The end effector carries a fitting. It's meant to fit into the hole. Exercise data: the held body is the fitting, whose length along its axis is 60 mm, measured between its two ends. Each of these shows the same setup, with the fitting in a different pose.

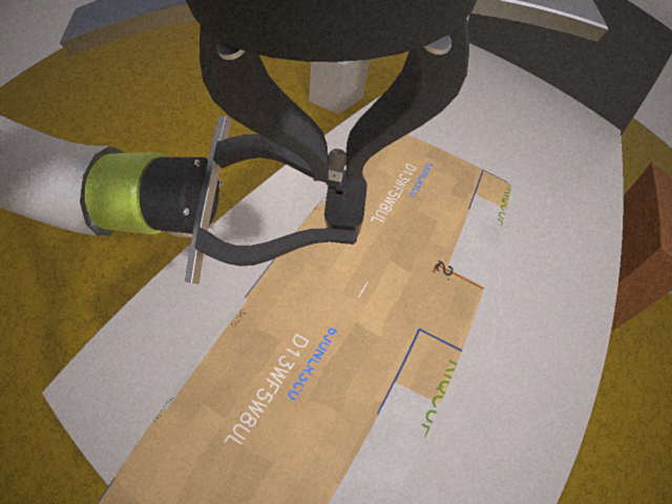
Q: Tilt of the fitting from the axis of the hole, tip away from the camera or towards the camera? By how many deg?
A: Away, 5 deg
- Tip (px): [332, 188]
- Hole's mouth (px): [338, 192]
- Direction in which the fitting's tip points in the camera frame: [-0.05, 0.07, 1.00]

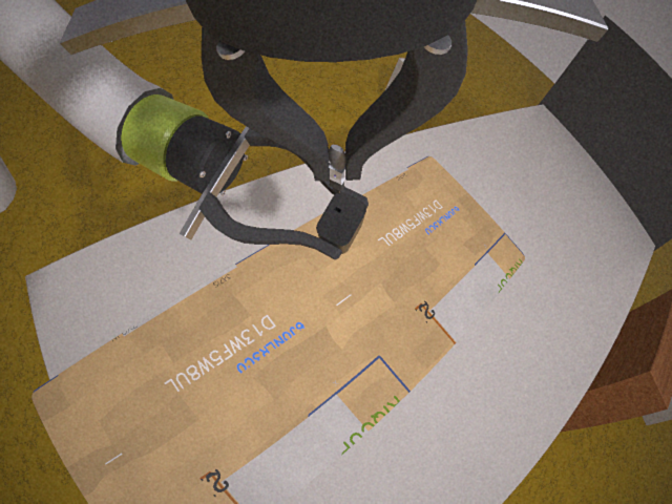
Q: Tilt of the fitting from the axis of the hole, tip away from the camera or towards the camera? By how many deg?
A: Away, 1 deg
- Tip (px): [336, 191]
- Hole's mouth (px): [337, 209]
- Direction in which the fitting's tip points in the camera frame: [0.00, 0.13, 0.99]

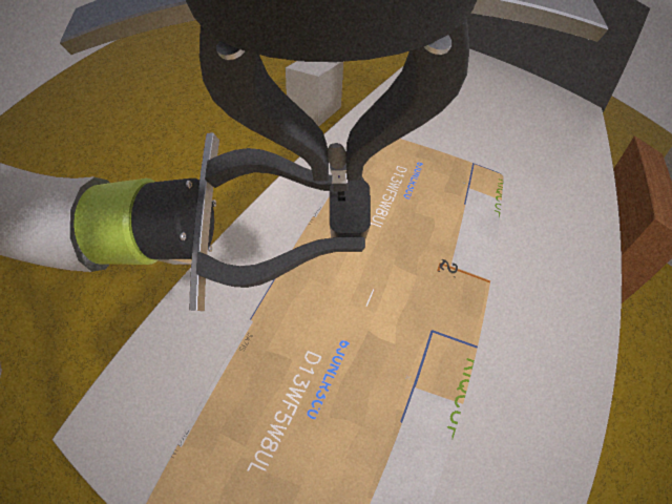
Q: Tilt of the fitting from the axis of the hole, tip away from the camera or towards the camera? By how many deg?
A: 0 deg
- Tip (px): [341, 194]
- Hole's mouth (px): [341, 198]
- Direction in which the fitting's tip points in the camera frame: [0.05, 0.18, 0.98]

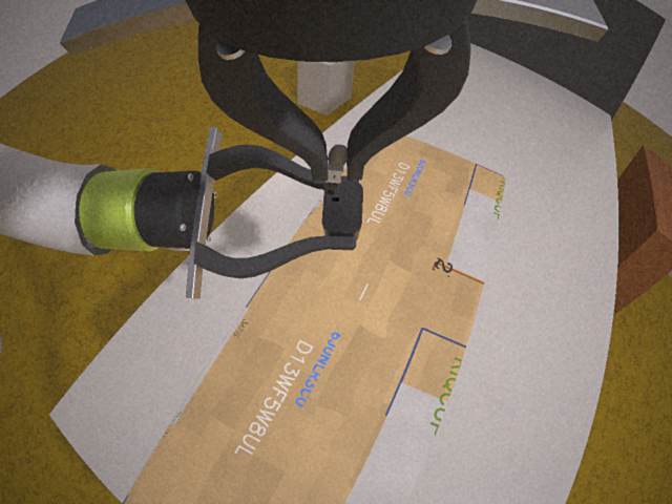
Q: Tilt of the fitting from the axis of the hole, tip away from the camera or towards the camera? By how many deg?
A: 0 deg
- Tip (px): [330, 193]
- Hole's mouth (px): [335, 199]
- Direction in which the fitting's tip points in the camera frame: [-0.08, 0.15, 0.98]

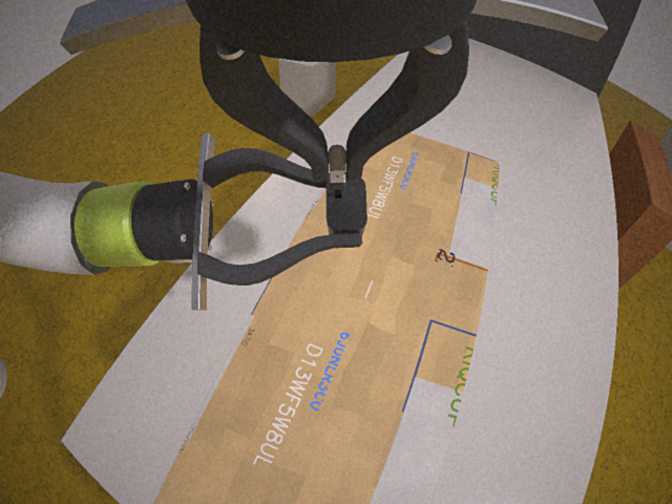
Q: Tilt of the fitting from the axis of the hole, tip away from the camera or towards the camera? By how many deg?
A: 0 deg
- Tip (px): [337, 192]
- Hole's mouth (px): [338, 196]
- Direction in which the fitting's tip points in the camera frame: [0.01, 0.15, 0.99]

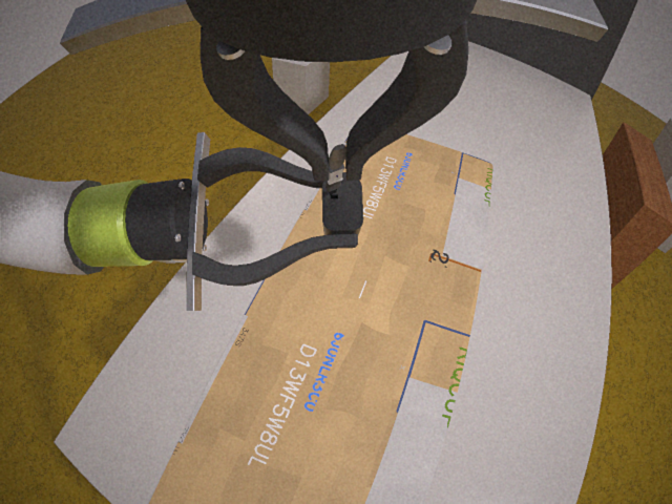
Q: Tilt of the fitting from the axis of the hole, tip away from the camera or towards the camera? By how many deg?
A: 0 deg
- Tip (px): [332, 192]
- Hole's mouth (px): [334, 196]
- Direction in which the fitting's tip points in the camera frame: [-0.05, 0.15, 0.99]

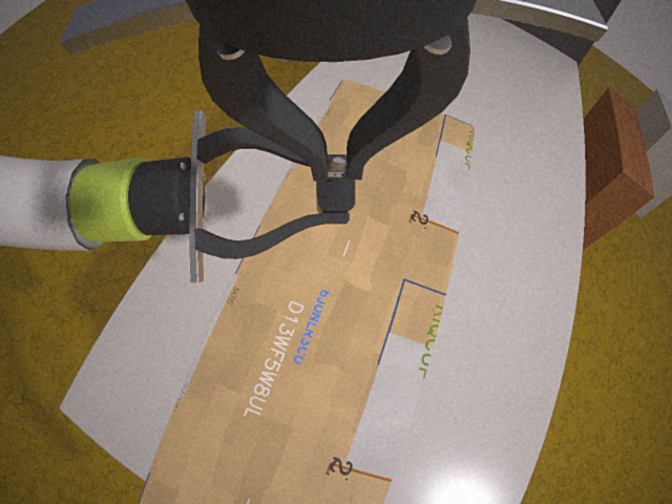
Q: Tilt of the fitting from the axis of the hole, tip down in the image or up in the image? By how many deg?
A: Up, 3 deg
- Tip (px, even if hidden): [331, 178]
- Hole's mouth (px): [328, 179]
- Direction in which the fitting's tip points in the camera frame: [-0.06, -0.08, 0.99]

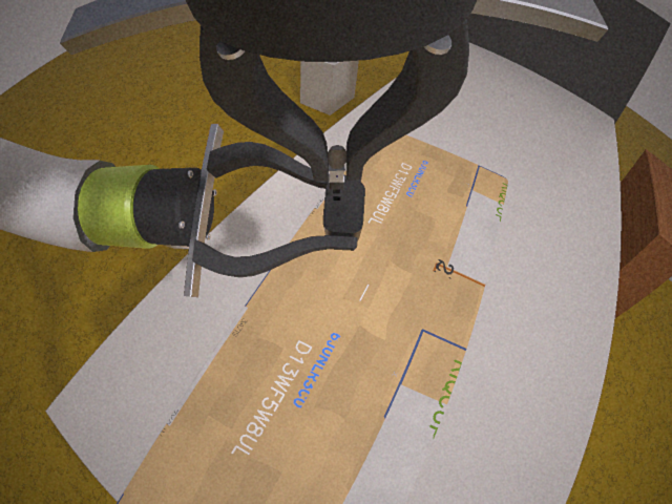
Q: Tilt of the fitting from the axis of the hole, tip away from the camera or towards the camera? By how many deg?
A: Away, 1 deg
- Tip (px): [336, 192]
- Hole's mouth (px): [336, 198]
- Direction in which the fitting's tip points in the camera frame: [0.00, 0.14, 0.99]
